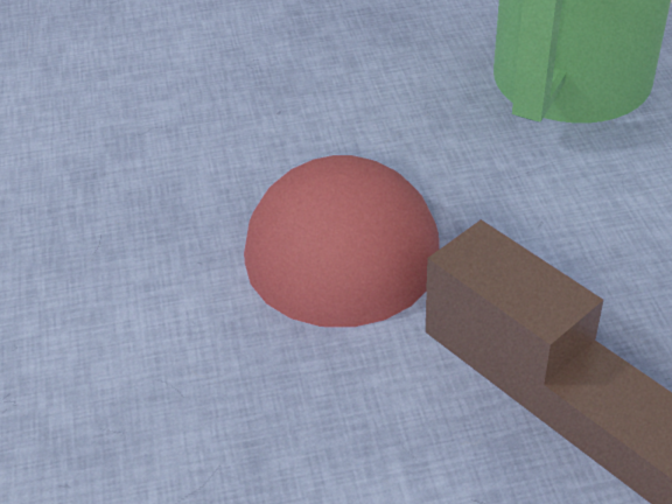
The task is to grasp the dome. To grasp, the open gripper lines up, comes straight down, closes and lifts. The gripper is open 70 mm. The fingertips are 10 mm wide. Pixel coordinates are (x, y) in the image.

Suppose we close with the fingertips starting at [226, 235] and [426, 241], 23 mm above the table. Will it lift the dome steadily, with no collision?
No
